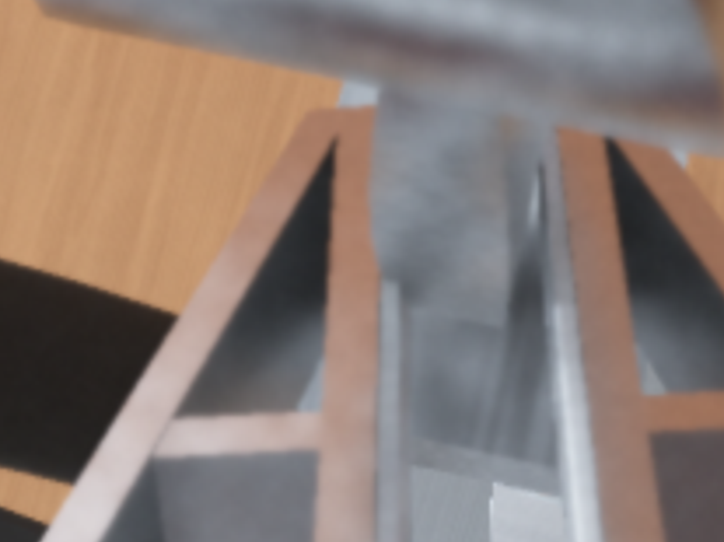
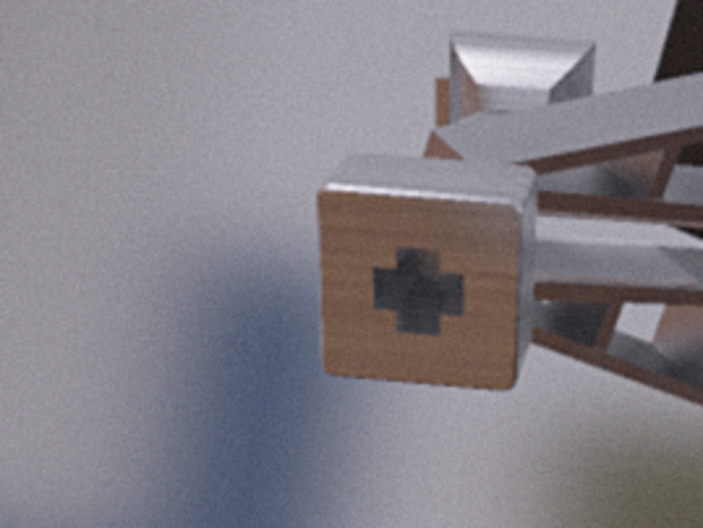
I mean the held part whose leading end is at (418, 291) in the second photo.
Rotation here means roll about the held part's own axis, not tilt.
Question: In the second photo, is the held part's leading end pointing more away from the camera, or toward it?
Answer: Toward

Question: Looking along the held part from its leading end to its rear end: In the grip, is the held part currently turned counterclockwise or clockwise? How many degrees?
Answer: Counterclockwise, 15°

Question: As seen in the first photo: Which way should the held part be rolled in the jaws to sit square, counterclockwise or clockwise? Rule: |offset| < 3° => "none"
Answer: Counterclockwise

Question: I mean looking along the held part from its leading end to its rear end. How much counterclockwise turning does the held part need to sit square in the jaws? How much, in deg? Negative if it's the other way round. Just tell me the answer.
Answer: -15
